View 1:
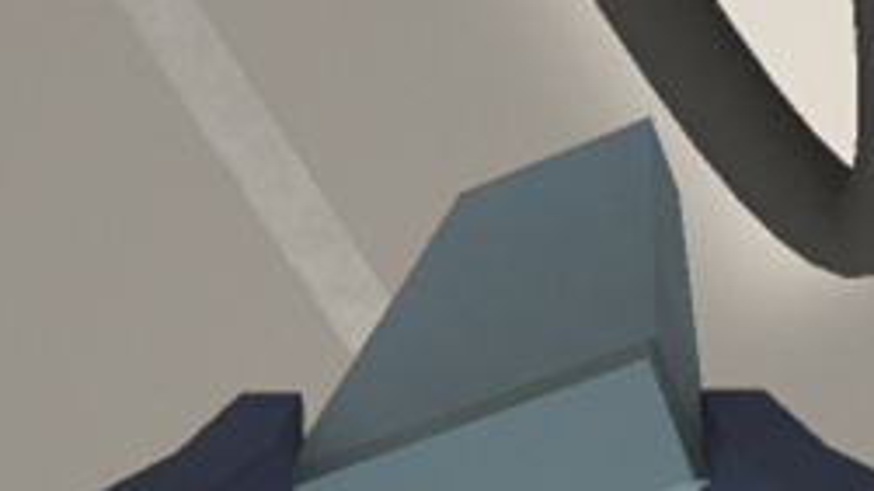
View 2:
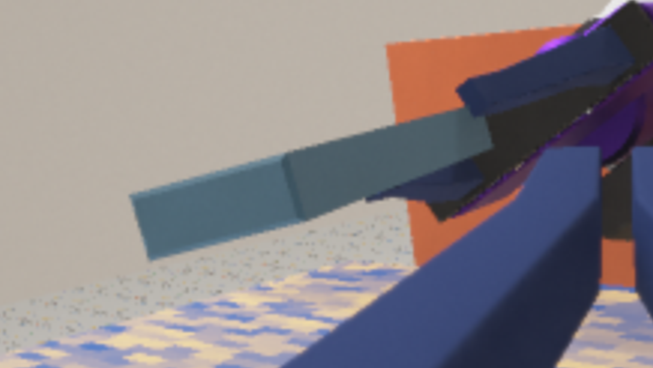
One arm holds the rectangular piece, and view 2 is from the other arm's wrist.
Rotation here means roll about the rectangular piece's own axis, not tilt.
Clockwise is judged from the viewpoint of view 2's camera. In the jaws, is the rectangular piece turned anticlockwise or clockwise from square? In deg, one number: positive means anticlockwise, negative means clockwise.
-22
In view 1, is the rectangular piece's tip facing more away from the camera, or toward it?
Away
